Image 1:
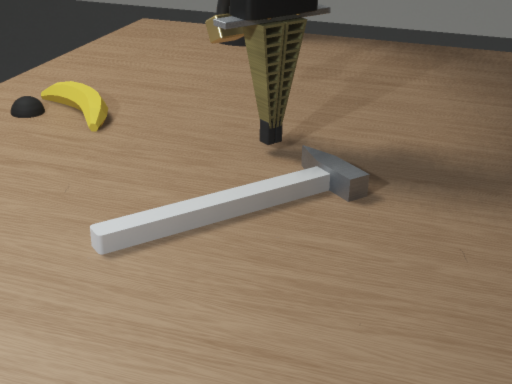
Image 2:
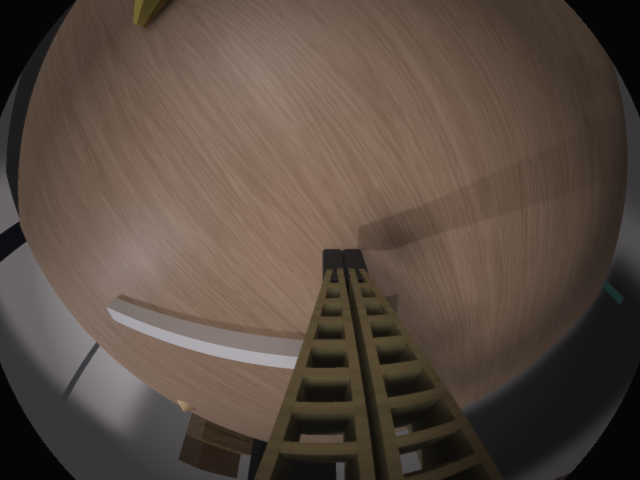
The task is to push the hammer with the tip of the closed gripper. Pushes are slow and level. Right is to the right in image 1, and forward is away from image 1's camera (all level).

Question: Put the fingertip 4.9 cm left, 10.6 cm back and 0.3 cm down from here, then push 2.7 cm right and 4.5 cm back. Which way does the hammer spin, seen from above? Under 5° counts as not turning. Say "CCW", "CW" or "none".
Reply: CCW
